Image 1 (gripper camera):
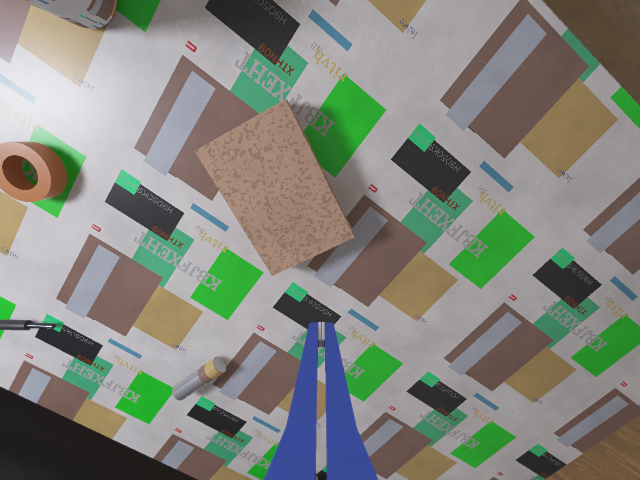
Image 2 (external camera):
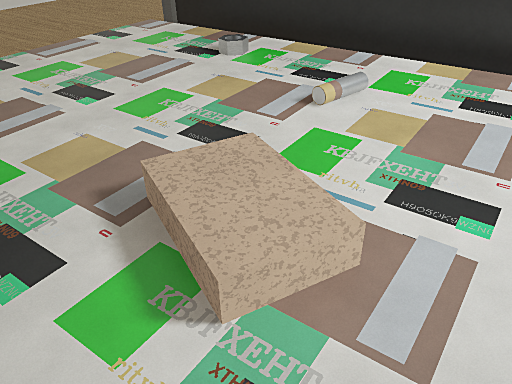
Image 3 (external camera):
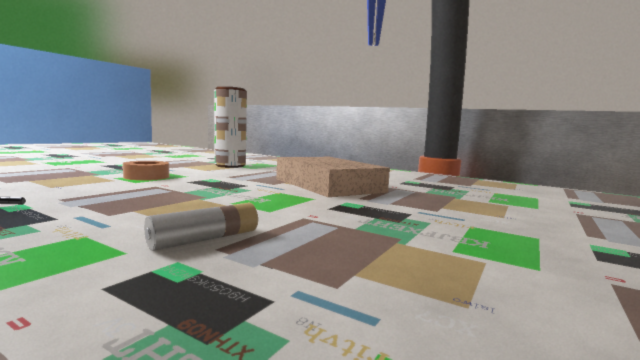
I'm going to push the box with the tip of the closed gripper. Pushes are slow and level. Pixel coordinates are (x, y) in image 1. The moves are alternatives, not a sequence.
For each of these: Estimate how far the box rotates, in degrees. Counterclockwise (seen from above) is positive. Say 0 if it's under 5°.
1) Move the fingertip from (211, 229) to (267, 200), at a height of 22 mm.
0
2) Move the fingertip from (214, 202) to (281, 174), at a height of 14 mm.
-26
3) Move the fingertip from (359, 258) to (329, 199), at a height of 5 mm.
15
